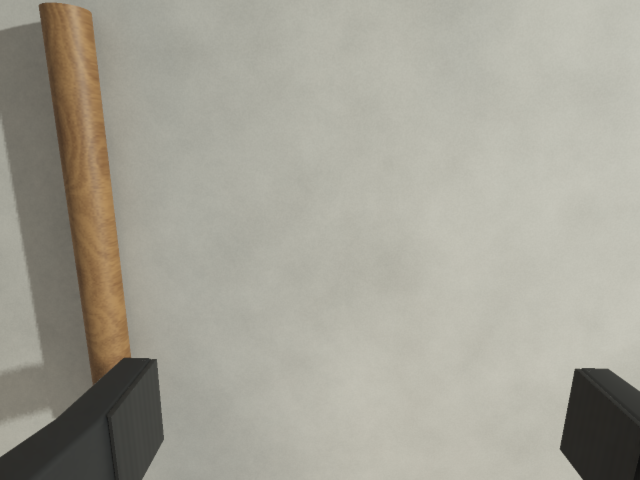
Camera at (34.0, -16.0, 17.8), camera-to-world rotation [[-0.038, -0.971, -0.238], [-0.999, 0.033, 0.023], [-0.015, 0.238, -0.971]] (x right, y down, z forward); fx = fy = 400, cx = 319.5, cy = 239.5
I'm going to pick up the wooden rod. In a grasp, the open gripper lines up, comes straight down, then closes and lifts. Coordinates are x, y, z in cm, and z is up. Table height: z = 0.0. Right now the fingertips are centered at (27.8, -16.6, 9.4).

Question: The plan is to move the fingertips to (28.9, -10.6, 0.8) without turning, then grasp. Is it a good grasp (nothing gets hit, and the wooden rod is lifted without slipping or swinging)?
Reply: No

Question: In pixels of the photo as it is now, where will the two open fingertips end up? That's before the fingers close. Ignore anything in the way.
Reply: (100, 260) and (317, 265)

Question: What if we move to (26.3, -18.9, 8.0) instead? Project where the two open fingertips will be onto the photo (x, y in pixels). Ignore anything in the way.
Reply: (265, 414) and (611, 422)

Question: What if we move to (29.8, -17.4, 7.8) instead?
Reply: (204, 299) and (569, 307)
